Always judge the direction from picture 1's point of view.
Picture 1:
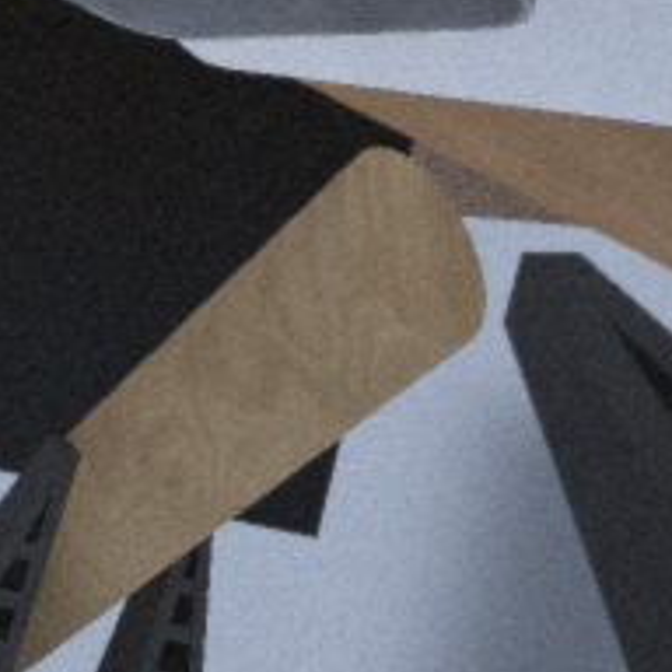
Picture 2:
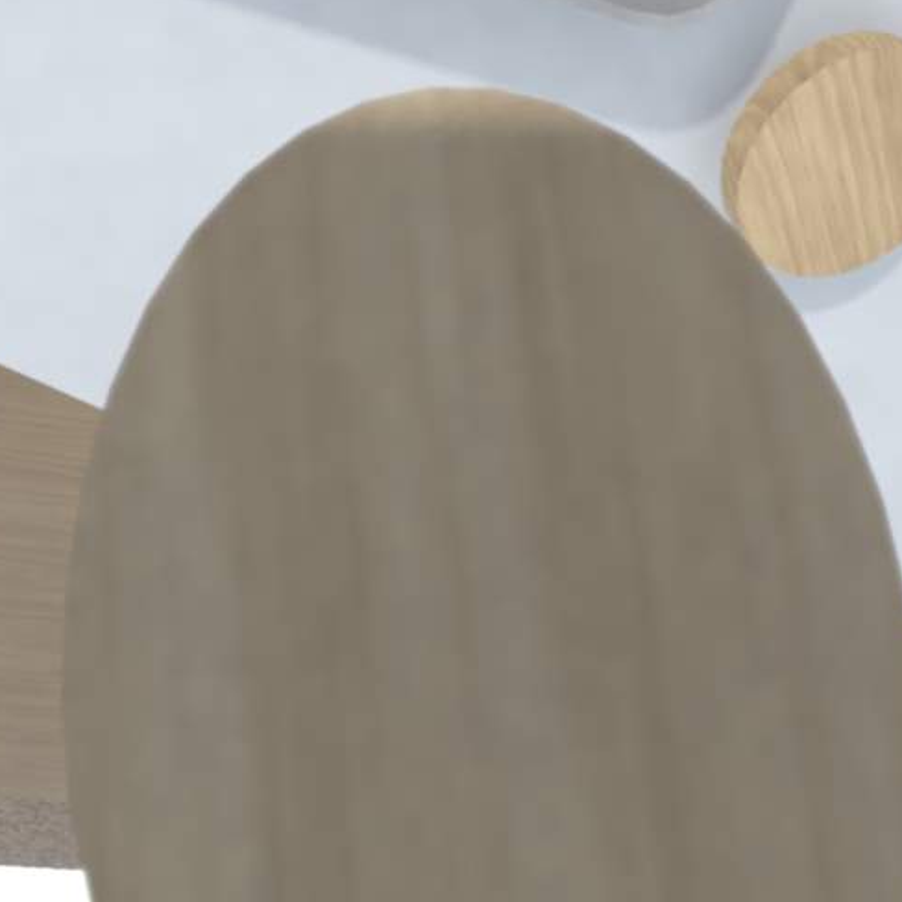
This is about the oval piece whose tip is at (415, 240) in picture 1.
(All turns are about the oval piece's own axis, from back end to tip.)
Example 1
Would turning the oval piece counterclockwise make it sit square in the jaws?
yes
